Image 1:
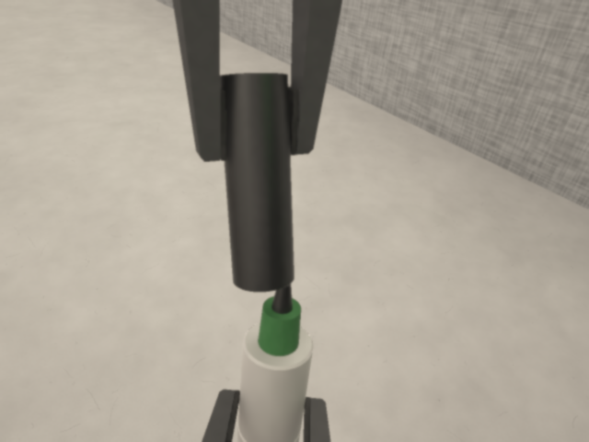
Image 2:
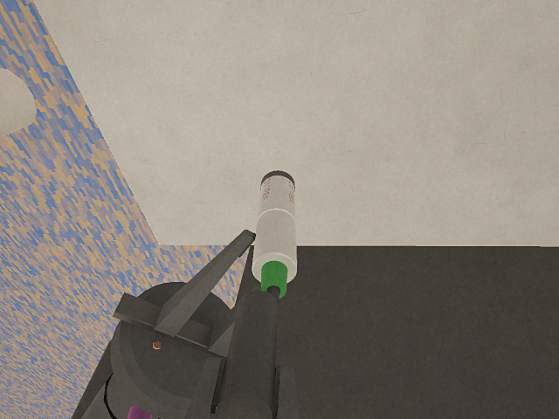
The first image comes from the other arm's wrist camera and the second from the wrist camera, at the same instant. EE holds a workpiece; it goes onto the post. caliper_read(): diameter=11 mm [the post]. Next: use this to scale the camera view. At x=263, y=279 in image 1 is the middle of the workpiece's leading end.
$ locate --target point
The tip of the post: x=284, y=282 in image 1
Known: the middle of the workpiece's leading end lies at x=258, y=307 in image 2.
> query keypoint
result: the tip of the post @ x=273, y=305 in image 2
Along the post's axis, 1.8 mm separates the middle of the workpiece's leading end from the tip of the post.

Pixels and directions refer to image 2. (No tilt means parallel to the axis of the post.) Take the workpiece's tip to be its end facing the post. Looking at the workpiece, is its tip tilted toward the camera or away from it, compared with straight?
away

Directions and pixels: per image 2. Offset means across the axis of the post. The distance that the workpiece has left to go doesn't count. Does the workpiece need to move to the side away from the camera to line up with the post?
Yes

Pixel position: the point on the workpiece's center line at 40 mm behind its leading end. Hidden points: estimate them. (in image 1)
x=254, y=107

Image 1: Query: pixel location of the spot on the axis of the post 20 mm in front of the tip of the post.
x=292, y=209

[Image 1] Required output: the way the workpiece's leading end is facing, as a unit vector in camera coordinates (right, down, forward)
[0.03, 0.97, 0.25]

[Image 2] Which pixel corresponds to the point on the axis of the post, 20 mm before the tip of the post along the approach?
x=271, y=351

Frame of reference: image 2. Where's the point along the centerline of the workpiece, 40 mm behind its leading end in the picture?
x=246, y=394

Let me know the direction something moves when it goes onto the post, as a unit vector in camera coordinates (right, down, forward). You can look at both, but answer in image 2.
[0.01, -0.55, 0.84]

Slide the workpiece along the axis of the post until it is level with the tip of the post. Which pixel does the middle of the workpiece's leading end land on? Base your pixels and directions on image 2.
x=258, y=303

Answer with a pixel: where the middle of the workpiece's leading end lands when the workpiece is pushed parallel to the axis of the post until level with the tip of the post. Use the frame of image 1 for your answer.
x=263, y=285

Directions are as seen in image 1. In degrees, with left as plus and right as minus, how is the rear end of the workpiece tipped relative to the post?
+7°

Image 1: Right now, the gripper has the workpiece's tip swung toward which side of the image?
Right

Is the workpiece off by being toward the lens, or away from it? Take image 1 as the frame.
Toward the lens, 1.9 mm.

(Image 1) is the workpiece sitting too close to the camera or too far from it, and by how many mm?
too close to the camera, 1.9 mm
